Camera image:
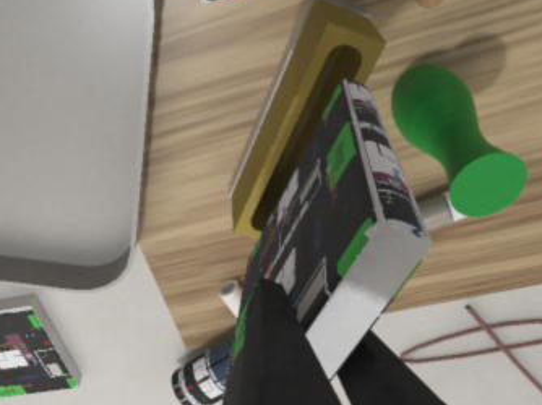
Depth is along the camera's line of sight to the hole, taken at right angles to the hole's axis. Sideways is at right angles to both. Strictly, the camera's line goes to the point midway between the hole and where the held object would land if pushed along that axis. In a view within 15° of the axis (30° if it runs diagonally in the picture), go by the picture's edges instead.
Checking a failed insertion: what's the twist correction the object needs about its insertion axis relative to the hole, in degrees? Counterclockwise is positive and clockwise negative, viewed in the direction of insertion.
2.0°

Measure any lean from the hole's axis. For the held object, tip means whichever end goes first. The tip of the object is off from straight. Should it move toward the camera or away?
toward

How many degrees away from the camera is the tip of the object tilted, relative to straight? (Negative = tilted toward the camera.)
10.1°

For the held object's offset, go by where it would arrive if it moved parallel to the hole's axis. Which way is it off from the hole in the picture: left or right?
Left

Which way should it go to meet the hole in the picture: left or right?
Right

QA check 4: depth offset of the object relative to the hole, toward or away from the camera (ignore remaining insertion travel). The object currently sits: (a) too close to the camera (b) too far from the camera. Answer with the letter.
b

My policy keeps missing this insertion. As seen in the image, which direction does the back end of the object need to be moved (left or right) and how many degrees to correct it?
Right, 4.9 degrees

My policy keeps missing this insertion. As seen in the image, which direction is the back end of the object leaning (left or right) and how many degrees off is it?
Left, 4.9 degrees

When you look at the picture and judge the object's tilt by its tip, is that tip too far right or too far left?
The tip is too far right.
